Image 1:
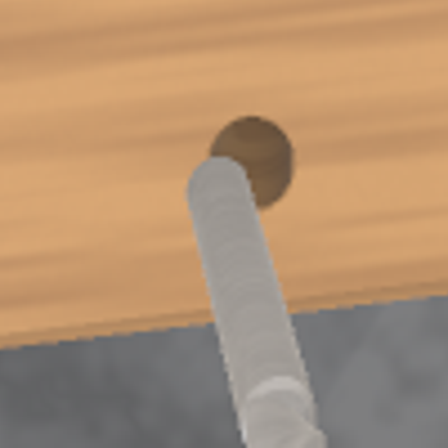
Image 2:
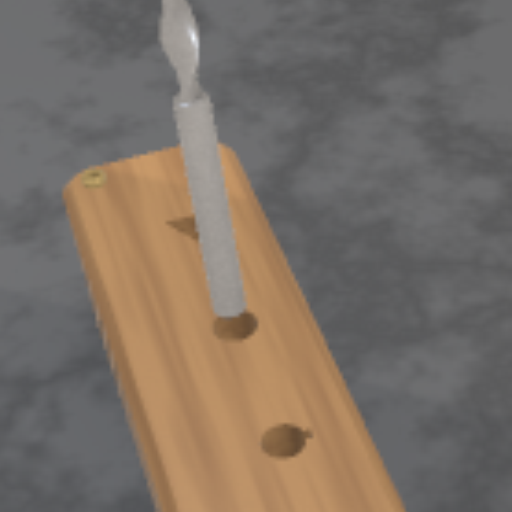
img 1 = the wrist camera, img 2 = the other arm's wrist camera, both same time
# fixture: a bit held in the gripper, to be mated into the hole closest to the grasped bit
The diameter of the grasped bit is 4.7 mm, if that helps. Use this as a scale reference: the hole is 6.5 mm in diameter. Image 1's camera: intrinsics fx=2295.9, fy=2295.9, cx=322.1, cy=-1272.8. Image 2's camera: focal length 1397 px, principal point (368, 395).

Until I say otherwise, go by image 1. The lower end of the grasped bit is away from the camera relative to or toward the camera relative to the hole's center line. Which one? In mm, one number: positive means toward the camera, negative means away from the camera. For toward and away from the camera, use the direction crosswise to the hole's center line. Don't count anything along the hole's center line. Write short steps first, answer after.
Image 1: leading end at (217, 188), hole at (251, 164)
Image 2: leading end at (230, 310), hole at (234, 324)
Let g be the gap along the axis, d the offset away from image 1's camera, and s the offset to the right in image 1
s ≈ -2.5 mm
In image 1 it looks 1.7 mm out along the axis: 0.37 g + 0.93 d + 0.02 s = 1.7
In image 2 it looks 2.1 mm out along the axis: 0.73 g - 0.03 d + 0.68 s = 2.1
Solving: g = 5.2 mm, d = -0.2 mm
Answer: 0.2

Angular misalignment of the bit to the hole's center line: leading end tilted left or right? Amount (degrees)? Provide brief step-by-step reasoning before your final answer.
Leading end at (217, 188)
30 mm back along its center line: (273, 401)
If it were straight, that would be at (195, 404)
The difference has a component of 77.8 px right
At about 16.19 px/mm, that's 77.8 / 16.19 = 4.8 mm
Its tail end leans asin(4.8 / 30) = 9° that way, so its leading end points left
Answer: left, 9°
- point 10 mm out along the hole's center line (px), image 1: (247, 224)
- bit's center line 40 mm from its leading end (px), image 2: (180, 39)
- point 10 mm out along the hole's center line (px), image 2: (225, 272)
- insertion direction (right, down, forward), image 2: [0.06, 0.69, 0.72]
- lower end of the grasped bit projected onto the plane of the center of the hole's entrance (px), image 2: (234, 336)
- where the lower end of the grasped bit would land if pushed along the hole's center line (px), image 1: (219, 158)

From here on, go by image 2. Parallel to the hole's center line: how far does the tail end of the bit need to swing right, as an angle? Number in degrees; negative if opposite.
0

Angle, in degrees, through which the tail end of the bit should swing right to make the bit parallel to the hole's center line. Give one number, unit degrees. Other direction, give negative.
0
